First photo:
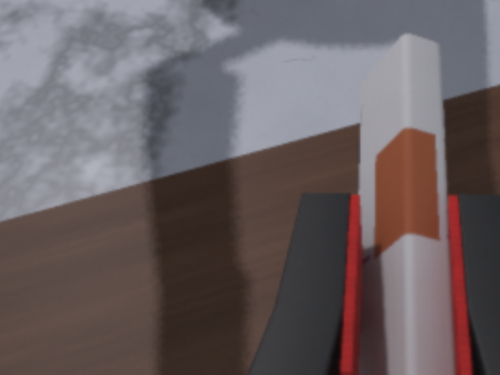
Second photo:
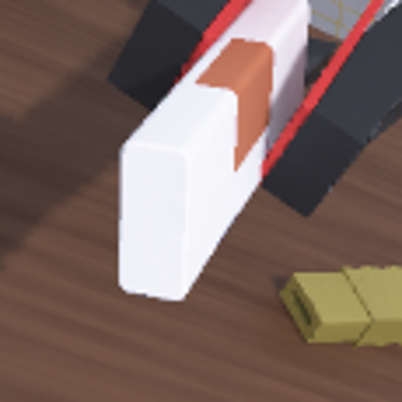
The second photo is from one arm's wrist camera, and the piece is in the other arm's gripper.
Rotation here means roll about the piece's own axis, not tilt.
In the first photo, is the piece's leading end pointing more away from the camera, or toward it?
Away

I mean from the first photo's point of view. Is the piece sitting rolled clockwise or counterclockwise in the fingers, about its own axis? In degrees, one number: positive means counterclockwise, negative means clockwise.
-28.1

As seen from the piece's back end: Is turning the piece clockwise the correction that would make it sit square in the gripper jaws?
No

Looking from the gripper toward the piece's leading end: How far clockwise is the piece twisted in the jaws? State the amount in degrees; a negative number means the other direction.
+28.1
